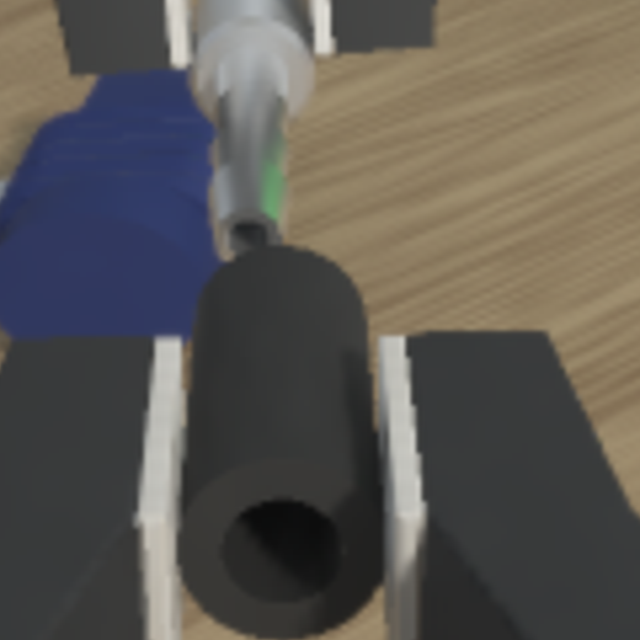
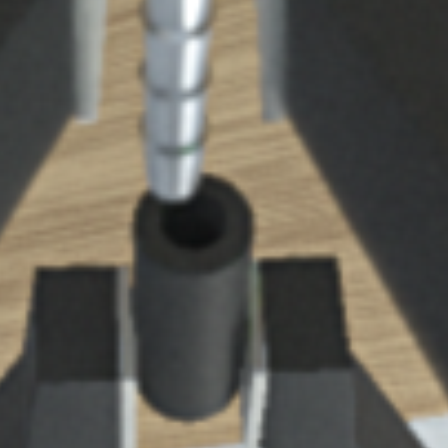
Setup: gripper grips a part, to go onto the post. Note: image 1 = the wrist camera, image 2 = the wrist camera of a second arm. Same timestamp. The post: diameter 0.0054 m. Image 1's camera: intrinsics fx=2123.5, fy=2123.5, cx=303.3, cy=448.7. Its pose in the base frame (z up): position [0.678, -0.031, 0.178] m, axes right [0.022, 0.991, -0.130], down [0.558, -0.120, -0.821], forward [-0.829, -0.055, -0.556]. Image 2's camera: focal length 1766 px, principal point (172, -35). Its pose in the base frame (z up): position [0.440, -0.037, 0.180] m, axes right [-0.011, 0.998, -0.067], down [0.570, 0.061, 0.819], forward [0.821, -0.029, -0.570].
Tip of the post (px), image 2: (172, 175)
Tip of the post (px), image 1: (248, 240)
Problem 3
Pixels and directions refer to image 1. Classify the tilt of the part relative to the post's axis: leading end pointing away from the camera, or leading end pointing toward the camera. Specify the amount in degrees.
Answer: 1.8° away
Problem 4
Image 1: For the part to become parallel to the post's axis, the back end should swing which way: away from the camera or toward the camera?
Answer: Away
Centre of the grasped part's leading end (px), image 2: (193, 220)
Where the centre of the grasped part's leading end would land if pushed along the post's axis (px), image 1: (279, 258)
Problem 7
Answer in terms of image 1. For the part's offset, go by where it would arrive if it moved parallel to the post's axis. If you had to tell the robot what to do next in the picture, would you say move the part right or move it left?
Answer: I'd say move it left.
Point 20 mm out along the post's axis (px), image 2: (169, 299)
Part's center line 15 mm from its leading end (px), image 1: (281, 443)
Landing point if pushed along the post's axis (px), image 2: (196, 160)
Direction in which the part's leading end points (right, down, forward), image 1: [-0.01, -0.47, 0.88]
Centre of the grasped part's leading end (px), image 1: (280, 323)
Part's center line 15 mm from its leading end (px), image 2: (190, 312)
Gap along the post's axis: 9 mm
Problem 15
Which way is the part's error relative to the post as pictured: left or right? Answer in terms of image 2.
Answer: Right
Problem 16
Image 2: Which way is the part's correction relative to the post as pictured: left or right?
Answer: Left
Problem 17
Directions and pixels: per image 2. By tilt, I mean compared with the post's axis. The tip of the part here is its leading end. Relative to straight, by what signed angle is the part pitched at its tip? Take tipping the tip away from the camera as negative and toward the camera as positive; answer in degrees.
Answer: -1.8°
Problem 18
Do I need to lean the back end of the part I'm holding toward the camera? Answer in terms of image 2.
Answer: No.
